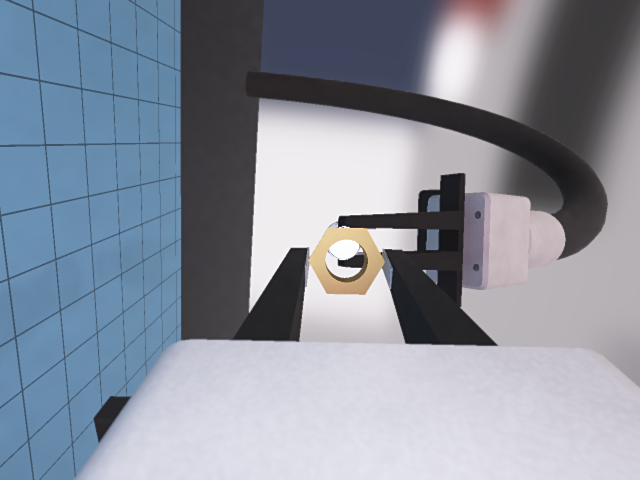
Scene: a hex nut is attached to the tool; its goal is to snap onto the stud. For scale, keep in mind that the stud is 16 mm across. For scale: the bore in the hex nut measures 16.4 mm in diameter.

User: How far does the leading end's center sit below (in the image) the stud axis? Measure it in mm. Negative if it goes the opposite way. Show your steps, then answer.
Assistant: Leading end at [344, 258], stud at [343, 243]
Gap along the axis ≈ 20.1 mm
Pushed straight on, it lands at [344, 254]
Its miss has a component of 11.3 px toward the bottom of the picture
Scale that way ≈ 2.12 px/mm
Offset = 11.3 / 2.12 = 5.3 mm
So: 5.3

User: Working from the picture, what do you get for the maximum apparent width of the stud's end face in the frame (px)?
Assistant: 31 px

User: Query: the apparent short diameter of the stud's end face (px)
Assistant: 30 px

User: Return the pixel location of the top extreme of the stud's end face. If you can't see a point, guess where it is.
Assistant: [343, 228]

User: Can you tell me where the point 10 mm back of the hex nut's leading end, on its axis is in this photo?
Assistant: [346, 260]

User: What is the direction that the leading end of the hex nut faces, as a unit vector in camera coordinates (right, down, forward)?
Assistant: [0.01, -0.04, 1.00]

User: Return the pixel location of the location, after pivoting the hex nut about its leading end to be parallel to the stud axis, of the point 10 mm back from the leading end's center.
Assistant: [345, 260]

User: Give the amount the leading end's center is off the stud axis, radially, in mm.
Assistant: 5.3 mm
